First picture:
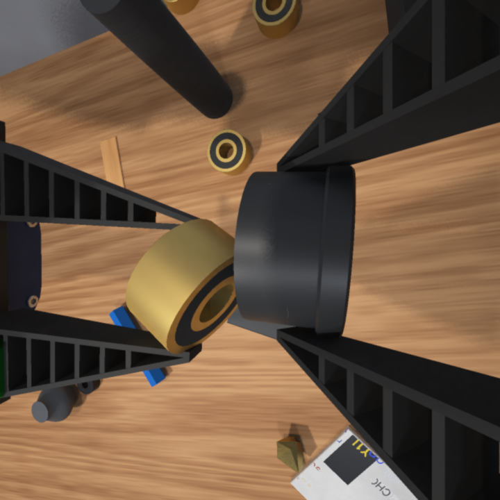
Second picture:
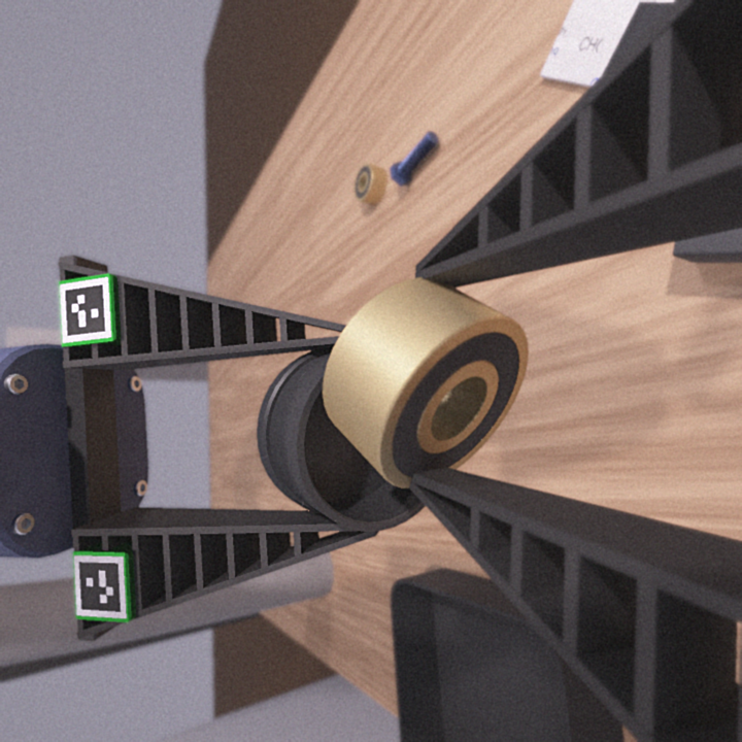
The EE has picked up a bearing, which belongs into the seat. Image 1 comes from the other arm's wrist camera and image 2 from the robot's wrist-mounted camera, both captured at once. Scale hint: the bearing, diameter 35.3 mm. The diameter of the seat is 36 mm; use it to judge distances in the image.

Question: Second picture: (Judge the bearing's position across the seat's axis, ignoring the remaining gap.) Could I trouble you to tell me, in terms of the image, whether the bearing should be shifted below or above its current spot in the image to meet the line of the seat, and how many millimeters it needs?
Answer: Below, 16 mm
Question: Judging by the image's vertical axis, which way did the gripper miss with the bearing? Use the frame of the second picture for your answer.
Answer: Up
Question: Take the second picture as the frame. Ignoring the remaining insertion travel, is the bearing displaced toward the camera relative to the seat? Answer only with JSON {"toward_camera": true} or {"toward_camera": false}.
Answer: {"toward_camera": true}
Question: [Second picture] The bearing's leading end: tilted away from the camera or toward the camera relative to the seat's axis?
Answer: Toward
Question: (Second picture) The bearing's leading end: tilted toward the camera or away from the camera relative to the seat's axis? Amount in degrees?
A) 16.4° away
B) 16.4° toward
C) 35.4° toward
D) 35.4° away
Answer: B
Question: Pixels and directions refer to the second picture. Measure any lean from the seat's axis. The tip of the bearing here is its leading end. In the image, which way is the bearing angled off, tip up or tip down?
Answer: Tip up
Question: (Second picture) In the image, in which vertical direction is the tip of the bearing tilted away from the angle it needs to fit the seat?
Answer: Up
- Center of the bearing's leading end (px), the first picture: [217, 303]
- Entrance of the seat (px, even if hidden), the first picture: [255, 246]
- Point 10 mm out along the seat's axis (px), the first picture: [221, 244]
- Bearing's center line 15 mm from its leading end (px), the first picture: [181, 272]
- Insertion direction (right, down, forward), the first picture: [0.97, 0.07, -0.24]
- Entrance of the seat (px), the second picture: [383, 439]
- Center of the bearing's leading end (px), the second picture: [399, 362]
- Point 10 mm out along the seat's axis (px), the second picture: [409, 446]
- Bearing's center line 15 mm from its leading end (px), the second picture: [452, 403]
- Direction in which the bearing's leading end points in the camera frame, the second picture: [-0.58, -0.51, 0.64]
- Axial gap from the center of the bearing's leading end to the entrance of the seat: 10 mm
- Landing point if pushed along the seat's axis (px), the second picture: [375, 363]
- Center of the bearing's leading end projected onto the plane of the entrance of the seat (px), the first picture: [250, 307]
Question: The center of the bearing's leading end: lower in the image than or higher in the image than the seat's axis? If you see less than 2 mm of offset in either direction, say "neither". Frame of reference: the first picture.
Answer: Lower
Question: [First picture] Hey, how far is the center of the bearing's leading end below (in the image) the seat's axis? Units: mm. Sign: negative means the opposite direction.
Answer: 17
